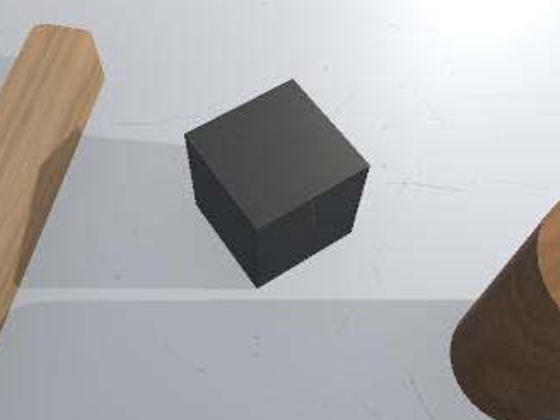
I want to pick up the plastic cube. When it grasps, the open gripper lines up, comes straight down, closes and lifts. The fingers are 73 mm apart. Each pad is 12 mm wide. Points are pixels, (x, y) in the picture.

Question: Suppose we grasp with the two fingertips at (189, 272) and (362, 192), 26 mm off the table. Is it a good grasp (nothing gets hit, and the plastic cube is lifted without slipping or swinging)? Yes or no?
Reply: Yes
